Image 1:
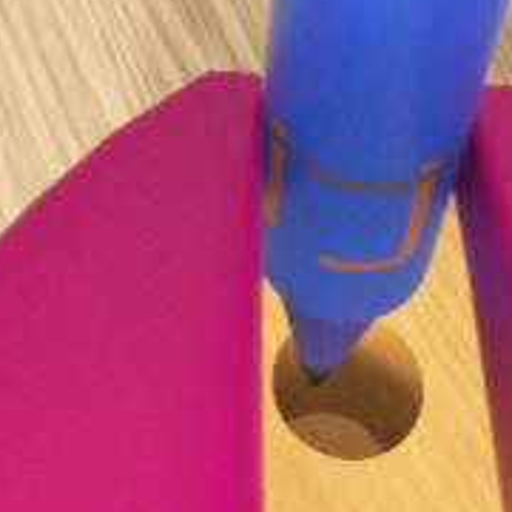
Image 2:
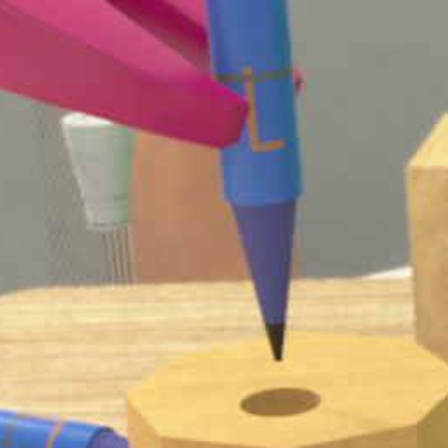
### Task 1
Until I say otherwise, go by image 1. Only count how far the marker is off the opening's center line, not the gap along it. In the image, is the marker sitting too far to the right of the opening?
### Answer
No
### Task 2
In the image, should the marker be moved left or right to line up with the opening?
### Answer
Right
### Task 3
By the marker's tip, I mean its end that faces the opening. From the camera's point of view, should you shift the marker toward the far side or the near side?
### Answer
The far side
